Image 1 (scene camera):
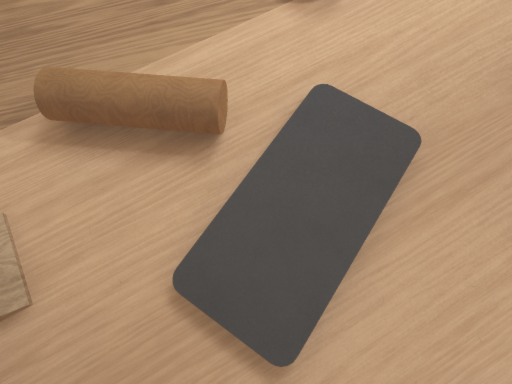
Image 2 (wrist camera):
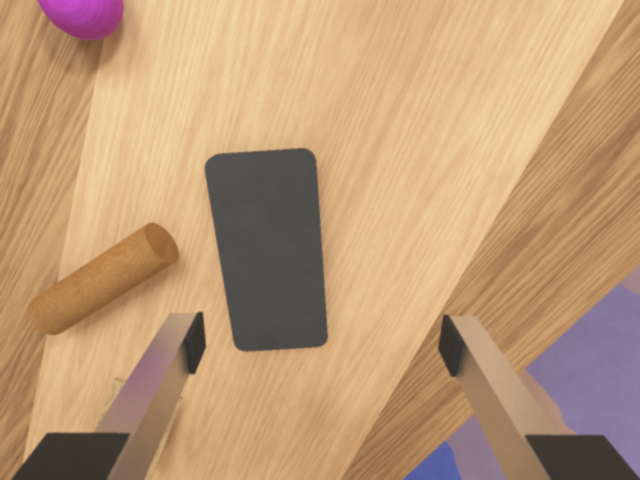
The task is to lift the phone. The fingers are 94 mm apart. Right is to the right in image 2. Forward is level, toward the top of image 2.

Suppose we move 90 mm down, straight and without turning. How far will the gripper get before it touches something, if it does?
All the way

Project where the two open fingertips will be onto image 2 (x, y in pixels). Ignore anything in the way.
(242, 244) and (396, 247)

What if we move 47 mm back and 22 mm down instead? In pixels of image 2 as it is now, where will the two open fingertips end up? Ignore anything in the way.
(226, 384) and (416, 386)

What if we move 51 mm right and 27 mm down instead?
(331, 295) and (532, 297)

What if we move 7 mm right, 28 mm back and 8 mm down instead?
(232, 374) and (444, 375)
